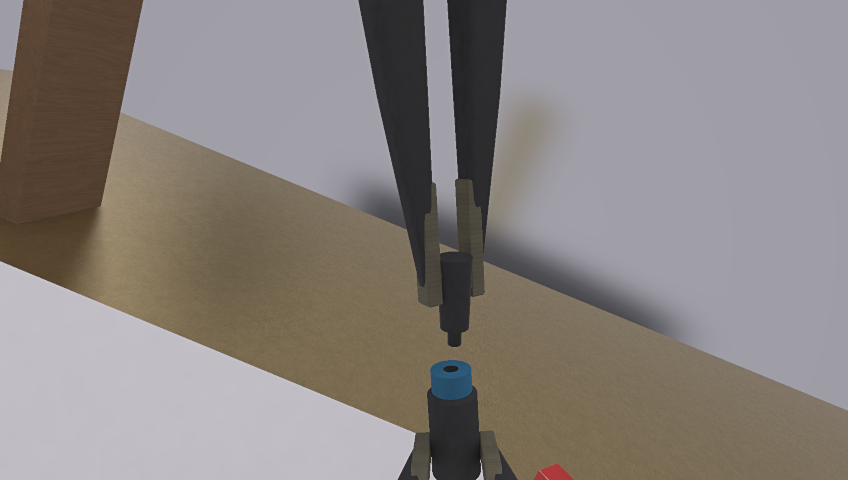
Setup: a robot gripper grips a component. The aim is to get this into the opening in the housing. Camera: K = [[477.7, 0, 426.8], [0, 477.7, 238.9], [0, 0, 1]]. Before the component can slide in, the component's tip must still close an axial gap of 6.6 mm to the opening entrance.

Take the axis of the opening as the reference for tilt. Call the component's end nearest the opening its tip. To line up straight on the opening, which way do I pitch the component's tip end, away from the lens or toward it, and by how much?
Toward the lens, 6°
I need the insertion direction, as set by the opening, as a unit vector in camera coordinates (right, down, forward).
[0.06, 0.98, 0.18]
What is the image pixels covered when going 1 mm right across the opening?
3.2
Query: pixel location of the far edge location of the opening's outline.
(450,365)
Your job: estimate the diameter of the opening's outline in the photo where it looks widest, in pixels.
15
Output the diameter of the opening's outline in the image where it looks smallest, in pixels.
7
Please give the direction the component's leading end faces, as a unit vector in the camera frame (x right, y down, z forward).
[0.01, 0.96, 0.28]
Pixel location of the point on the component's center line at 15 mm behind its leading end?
(454,300)
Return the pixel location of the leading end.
(454,343)
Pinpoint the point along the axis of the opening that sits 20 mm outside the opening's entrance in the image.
(447,307)
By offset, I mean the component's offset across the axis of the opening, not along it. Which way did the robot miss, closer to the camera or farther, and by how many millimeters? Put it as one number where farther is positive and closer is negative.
+3.7 mm
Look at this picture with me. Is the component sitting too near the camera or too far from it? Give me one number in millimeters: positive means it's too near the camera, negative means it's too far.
-3.7 mm
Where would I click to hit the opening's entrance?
(450,368)
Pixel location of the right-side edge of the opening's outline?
(458,368)
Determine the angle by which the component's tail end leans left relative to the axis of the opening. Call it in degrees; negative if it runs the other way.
-3
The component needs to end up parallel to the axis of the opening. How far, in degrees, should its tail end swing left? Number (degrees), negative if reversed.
3
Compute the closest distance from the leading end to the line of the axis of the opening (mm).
4.0
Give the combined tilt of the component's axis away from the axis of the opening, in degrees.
7
